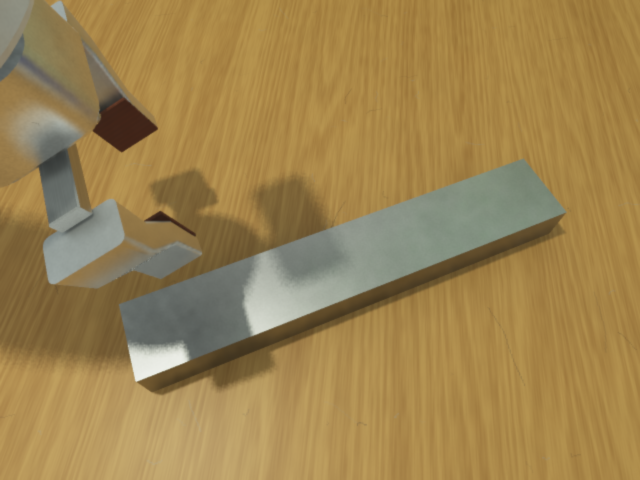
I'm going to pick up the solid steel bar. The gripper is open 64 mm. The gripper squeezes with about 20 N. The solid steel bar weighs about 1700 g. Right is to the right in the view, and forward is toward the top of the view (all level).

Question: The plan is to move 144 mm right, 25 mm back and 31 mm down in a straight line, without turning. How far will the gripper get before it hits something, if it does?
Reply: All the way
